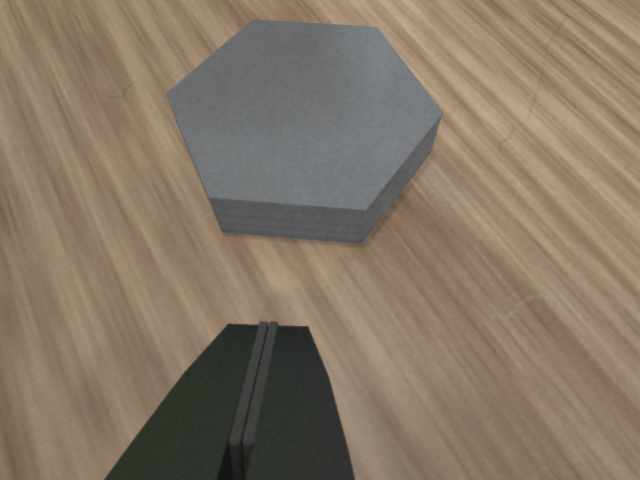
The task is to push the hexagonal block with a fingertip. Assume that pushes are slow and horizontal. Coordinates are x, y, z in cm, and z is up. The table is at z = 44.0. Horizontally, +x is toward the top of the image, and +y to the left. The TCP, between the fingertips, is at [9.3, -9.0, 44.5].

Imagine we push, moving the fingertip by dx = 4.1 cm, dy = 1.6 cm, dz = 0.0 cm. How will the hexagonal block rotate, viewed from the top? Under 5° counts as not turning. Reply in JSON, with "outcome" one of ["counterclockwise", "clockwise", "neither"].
{"outcome": "clockwise"}

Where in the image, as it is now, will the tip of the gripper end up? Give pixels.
[204, 156]

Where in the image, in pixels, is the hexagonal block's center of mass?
[303, 124]

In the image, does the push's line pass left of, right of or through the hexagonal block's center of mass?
Left of it

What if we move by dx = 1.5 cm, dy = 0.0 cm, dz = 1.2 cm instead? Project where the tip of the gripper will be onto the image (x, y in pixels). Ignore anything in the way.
[267, 234]

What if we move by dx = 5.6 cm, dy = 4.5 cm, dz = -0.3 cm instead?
[90, 115]

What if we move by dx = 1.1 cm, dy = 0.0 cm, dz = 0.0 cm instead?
[272, 284]
